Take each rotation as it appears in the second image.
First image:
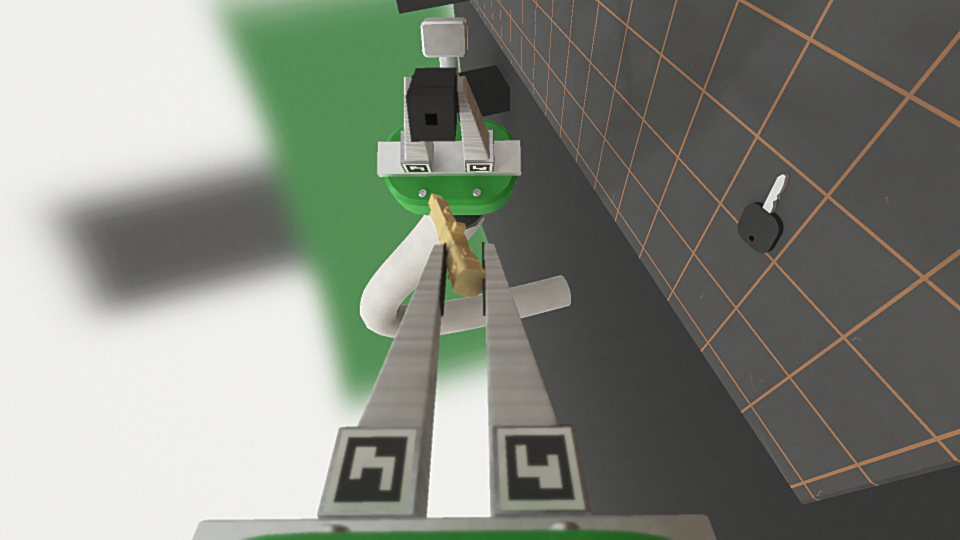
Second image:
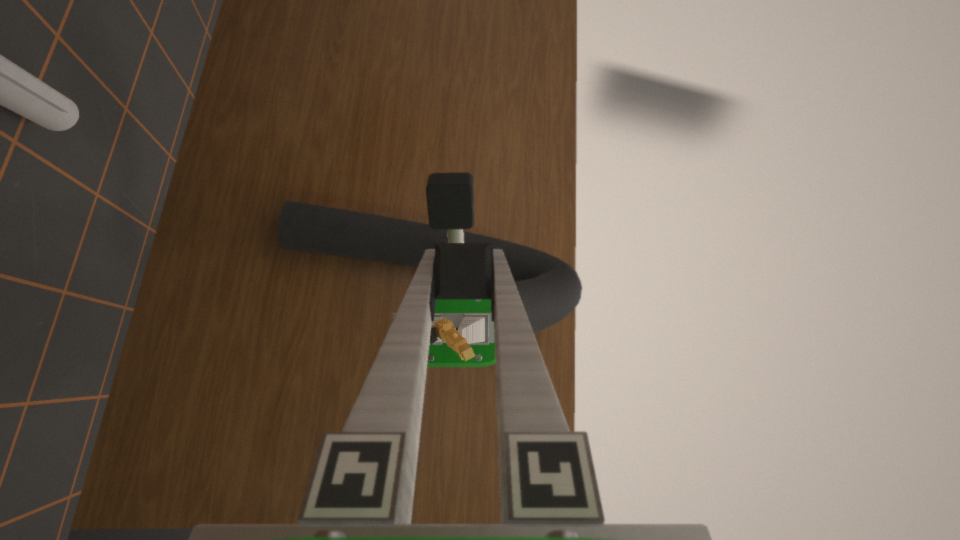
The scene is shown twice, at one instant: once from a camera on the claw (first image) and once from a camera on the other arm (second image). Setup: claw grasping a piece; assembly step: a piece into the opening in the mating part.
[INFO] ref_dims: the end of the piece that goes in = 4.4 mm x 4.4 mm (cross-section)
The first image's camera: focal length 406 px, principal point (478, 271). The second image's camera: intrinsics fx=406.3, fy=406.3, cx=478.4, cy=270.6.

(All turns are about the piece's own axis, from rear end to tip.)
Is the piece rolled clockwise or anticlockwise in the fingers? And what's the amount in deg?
23.4 degrees anticlockwise

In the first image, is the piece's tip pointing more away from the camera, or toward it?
Away
